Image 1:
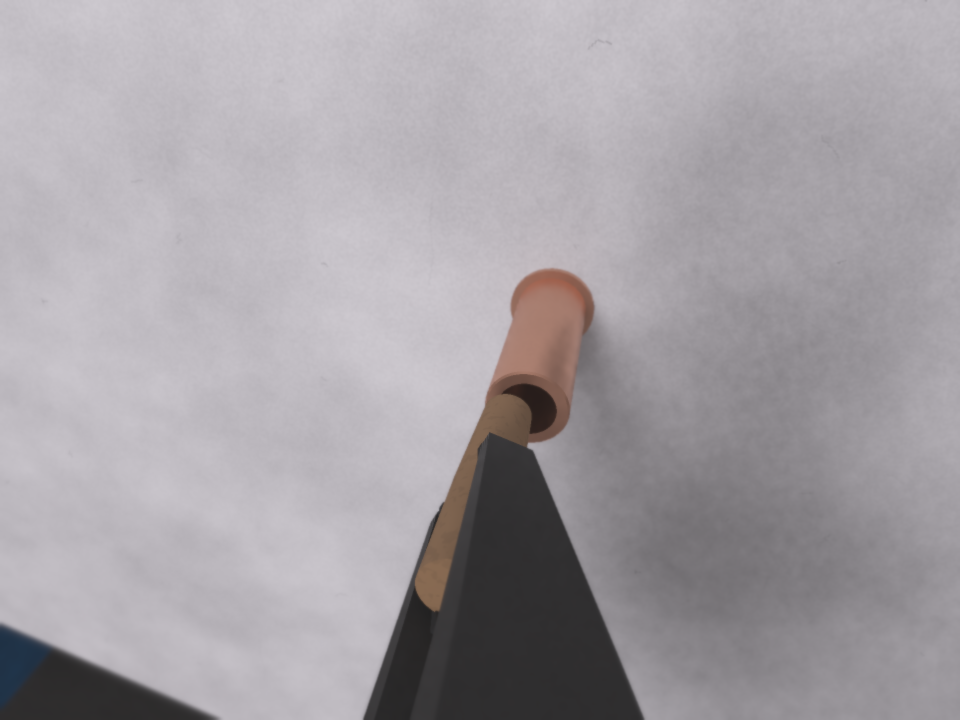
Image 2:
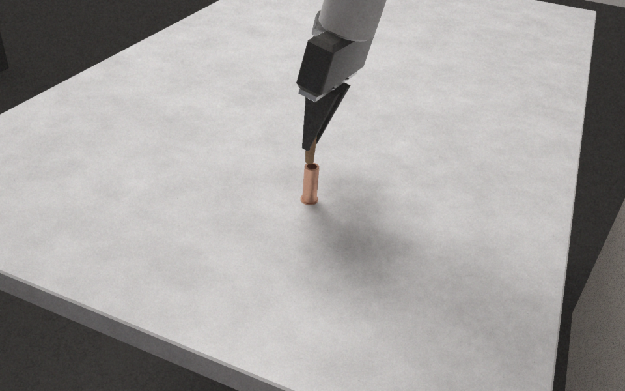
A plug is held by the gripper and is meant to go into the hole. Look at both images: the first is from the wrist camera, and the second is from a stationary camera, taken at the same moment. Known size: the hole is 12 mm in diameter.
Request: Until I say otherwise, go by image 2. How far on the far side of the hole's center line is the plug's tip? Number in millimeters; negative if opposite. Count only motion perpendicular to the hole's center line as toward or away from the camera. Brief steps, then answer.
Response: Image 2: leading end at (309, 161), hole at (311, 166)
Image 1: leading end at (507, 414), hole at (526, 409)
Let g be the gap along the axis, d the offset away from image 2's camera, and s the offset to the right in image 2
s ≈ -3.2 mm
In image 2 it looks 4.6 mm out along the axis: 0.84 g + 0.54 d = 4.6
In image 1 it looks 1.9 mm out along the axis: 0.57 g - 0.81 d - 0.12 s = 1.9
Solving: g = 4.6 mm, d = 1.4 mm
So: 1.4
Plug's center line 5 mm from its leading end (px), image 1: (503, 429)
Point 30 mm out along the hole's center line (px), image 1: (501, 511)
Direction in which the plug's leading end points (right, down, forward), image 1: [0.19, -0.50, 0.85]
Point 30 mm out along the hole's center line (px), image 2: (313, 143)
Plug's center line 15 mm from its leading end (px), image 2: (310, 150)
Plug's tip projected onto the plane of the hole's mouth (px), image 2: (309, 165)
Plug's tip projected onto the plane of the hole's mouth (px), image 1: (511, 401)
